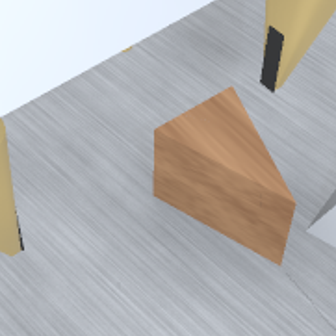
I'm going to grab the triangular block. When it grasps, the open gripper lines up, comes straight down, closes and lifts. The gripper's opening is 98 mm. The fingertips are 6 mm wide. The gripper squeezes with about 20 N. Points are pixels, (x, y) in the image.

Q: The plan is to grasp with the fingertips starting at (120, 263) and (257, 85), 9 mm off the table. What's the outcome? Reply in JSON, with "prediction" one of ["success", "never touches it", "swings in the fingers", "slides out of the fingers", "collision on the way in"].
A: {"prediction": "success"}
